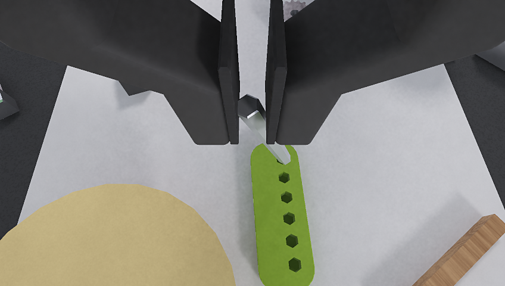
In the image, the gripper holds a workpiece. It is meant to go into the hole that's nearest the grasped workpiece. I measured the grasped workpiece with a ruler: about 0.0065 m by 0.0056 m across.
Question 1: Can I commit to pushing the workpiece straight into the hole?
Not yet. Swing the workpiece's tail end 8° right and 16° away from the camera, pivoting on its bottom. Twist it 4° counterclockwise, as seen from its tail end. Shift the workpiece 2.5 mm right and 2.0 mm toward the camera. Then slide it straight in.
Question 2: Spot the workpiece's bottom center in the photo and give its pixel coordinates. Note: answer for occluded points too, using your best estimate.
x=285, y=158
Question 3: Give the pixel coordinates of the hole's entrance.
x=284, y=177
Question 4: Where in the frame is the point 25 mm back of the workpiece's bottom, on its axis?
x=278, y=149
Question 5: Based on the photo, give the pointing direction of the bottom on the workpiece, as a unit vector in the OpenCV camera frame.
[0.23, 0.21, 0.95]
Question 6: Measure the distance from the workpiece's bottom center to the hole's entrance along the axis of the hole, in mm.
22.6
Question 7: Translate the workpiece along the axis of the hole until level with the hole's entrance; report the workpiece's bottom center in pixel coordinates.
x=281, y=172
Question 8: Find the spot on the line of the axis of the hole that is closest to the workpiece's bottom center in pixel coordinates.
x=288, y=163
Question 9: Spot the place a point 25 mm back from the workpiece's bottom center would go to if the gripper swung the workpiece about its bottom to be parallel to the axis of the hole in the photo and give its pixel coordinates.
x=291, y=137
